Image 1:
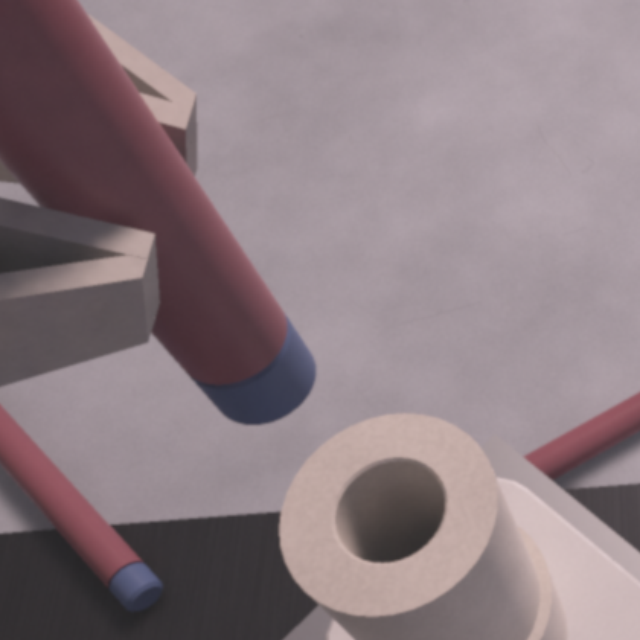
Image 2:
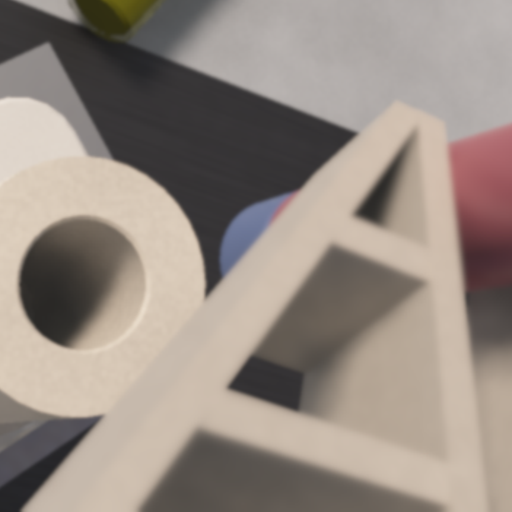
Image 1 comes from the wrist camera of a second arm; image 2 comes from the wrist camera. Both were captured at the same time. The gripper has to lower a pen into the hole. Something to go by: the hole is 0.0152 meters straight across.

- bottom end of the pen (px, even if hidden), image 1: [268, 384]
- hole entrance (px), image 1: [389, 509]
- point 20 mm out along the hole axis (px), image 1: [349, 451]
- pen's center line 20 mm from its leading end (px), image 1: [189, 281]
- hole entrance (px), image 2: [85, 283]
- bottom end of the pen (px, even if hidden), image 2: [270, 261]
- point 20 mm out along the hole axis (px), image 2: [152, 263]
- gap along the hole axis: 43.0 mm
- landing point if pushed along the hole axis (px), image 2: [100, 305]
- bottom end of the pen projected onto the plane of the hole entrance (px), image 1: [374, 527]
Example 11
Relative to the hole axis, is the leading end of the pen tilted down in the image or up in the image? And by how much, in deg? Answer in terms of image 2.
0.5° up
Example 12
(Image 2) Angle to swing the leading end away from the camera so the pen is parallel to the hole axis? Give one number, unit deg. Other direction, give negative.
-1.0
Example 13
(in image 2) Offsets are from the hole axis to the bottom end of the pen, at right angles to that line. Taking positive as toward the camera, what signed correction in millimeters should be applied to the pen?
+1.1 mm
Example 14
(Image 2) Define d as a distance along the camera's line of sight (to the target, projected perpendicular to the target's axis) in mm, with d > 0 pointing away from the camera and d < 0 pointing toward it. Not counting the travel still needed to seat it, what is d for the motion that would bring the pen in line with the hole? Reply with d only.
-1.1
